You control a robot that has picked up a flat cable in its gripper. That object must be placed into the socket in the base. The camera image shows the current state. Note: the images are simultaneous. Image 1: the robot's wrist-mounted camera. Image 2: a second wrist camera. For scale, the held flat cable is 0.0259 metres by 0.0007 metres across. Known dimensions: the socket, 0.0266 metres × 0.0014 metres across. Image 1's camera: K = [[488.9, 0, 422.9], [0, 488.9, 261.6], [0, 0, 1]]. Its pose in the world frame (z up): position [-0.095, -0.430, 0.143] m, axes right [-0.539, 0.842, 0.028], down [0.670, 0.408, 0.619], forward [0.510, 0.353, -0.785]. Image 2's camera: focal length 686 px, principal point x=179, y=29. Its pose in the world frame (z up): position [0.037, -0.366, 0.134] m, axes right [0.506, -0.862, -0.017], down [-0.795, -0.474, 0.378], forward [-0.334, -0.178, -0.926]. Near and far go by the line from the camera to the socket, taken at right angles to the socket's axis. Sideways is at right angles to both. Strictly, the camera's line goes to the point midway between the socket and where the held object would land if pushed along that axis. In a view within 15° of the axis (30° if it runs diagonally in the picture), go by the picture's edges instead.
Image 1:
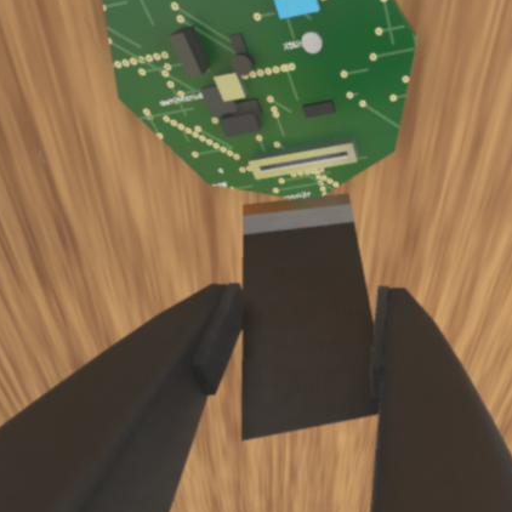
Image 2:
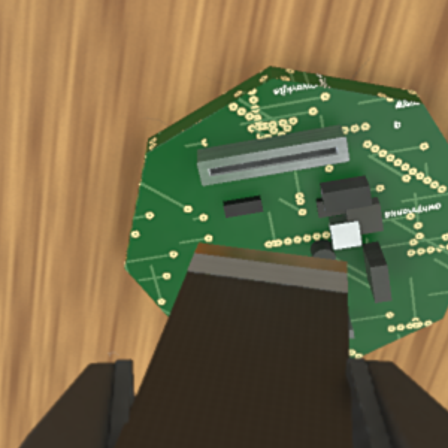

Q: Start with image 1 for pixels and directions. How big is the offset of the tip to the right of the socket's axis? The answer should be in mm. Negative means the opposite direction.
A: +2
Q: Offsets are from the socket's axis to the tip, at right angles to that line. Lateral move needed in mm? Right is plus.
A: -2 mm
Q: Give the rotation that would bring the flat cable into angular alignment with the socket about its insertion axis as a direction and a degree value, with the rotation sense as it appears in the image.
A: anticlockwise 11.9 deg
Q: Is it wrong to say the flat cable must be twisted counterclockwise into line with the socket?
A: No
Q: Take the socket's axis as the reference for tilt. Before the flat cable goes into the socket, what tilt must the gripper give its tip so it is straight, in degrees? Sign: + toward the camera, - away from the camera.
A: -7.0°
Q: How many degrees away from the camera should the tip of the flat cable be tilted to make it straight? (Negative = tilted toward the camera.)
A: 7.0°
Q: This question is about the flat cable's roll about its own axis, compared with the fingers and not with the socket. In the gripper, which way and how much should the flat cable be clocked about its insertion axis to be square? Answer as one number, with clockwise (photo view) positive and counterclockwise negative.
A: -1.6°
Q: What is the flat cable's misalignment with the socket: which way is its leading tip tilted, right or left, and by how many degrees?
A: Left, 15.6 degrees
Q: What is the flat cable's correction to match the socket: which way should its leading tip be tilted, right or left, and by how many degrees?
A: Right, 15.6 degrees
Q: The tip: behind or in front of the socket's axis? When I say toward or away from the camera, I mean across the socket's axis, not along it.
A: In front
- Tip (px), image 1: x=297, y=199
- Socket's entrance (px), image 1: x=303, y=161
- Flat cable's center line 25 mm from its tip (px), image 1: x=304, y=278
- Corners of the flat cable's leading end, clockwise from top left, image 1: x=244, y=204, x=347, y=193, x=347, y=195, x=245, y=206
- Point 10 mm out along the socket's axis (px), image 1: x=297, y=178
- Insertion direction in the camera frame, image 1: [-0.03, -0.62, 0.78]
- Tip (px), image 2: x=271, y=253
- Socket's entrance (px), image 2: x=272, y=161
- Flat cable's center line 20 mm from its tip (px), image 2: x=258, y=318
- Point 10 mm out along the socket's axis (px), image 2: x=278, y=190
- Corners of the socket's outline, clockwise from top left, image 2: x=209, y=169, x=336, y=148, x=337, y=153, x=210, y=175
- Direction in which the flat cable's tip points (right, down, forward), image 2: [0.22, -0.16, 0.96]
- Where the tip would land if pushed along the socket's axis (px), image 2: x=258, y=171
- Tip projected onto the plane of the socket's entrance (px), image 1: x=312, y=154
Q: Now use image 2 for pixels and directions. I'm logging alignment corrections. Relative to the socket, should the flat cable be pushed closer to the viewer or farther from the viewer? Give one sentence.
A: It should be pushed closer to the viewer.
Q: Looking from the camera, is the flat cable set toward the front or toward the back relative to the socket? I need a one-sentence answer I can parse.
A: It is set toward the back.
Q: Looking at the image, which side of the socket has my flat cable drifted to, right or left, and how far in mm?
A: Left, 3 mm
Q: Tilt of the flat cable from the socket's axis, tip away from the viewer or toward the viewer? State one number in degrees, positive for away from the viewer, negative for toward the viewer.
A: +14.5
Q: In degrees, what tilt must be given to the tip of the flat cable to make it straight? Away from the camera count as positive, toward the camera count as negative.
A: -14.5°
